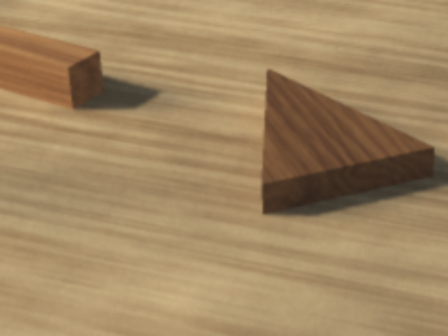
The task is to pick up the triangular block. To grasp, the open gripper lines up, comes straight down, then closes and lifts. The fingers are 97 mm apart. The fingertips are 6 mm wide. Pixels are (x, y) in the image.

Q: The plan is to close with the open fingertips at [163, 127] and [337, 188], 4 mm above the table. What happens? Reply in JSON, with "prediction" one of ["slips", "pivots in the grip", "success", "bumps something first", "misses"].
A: {"prediction": "bumps something first"}
